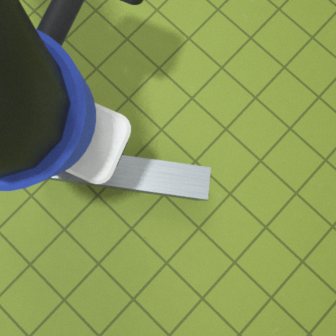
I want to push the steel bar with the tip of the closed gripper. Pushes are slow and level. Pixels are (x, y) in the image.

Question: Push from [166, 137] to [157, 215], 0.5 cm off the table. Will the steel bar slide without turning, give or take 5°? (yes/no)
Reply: no
